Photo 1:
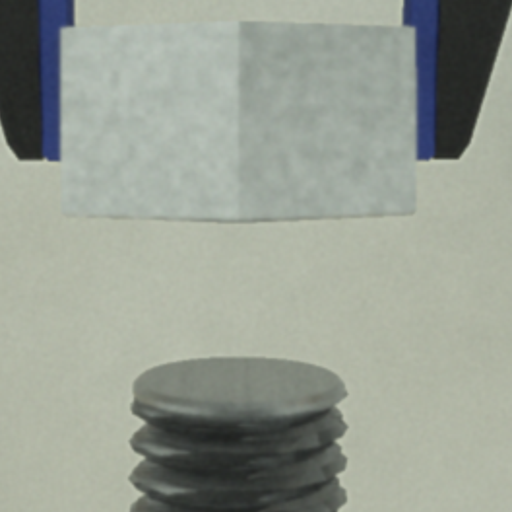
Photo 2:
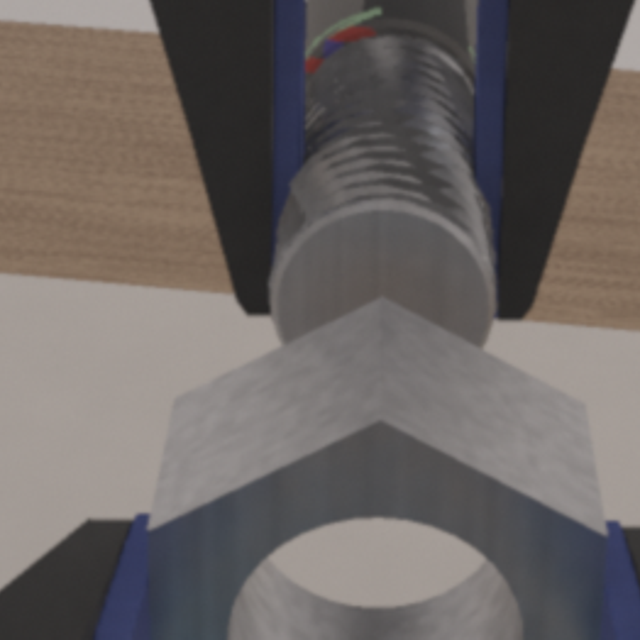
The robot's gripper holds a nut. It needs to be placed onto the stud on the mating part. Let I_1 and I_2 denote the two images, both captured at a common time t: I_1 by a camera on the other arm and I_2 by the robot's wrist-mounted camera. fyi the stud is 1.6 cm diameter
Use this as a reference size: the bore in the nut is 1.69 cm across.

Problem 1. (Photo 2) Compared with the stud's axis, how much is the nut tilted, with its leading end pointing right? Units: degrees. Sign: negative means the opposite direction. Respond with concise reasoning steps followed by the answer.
Leading end at (378, 498)
10 mm back along its center line: (376, 601)
If it were straight, that would be at (375, 593)
The difference has a component of 1.6 px right
At about 17.02 px/mm, that's 1.6 / 17.02 = 0.1 mm
Its tail end leans asin(0.1 / 10) = 1° that way, so its leading end points left
Answer: -1

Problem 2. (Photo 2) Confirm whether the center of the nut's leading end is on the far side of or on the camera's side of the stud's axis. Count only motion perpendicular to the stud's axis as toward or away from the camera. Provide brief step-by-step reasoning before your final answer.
Photo 2: leading end at (378, 498), stud at (383, 307)
Photo 1: leading end at (239, 209), stud at (238, 378)
Let g be the gap along the axis, d the offset away from photo 2's camera, and s the offset to the right in photo 2
s ≈ 0.1 mm
In photo 2 it looks 12.0 mm out along the axis: 0.45 g + 0.89 d = 12.0
In photo 1 it looks 12.7 mm out along the axis: 0.97 g + 0.22 d = 12.7
Solving: g = 11.3 mm, d = 7.8 mm
Answer: Far side

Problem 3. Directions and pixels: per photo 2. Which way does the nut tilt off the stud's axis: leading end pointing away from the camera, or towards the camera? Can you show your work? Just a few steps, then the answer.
Leading end at (378, 498)
10 mm back along its center line: (376, 601)
If it were straight, that would be at (375, 593)
The difference has a component of 7.7 px away from the camera
At about 14.6 px/mm, that's 7.7 / 14.6 = 0.5 mm
Its tail end leans asin(0.5 / 10) = 3° that way, so its leading end points towards the camera
Answer: Towards
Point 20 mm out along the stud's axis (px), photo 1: (240, 100)
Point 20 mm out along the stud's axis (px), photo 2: (377, 465)
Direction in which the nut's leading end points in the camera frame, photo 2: [-0.02, -0.35, 0.94]
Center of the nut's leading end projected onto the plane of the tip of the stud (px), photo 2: (381, 408)
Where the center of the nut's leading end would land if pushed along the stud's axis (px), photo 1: (238, 355)
